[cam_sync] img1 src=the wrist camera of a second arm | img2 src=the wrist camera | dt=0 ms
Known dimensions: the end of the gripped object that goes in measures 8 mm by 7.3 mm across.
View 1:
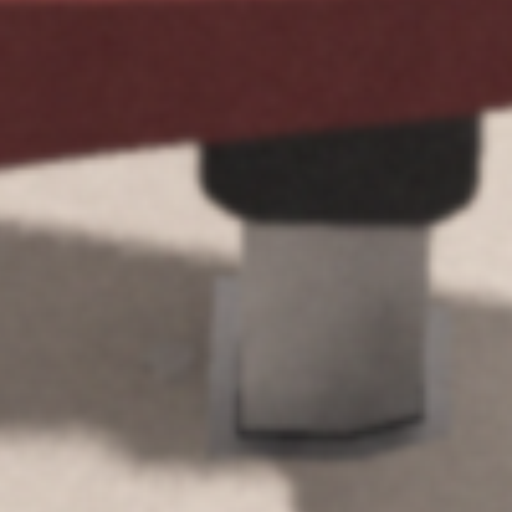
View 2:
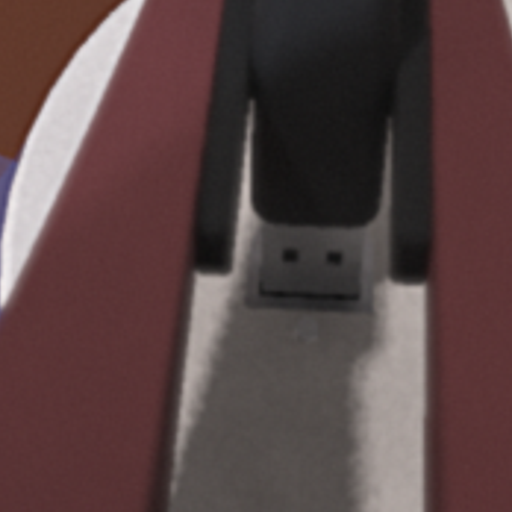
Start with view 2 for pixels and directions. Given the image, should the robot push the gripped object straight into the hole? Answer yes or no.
Yes. It's lined up and straight, so slide it straight in.
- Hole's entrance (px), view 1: (331, 368)
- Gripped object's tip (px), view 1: (332, 366)
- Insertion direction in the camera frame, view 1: [0.01, 0.68, 0.73]
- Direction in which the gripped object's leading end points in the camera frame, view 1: [0.01, 0.68, 0.73]
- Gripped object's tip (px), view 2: (312, 254)
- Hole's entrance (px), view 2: (311, 256)
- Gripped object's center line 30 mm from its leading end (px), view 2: (326, 20)
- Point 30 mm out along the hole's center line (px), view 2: (326, 22)
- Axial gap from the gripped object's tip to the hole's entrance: 0.2 mm
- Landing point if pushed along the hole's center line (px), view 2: (312, 255)
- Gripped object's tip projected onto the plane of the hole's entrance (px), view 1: (332, 369)
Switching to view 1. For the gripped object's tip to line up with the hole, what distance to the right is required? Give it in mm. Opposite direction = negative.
-0.1
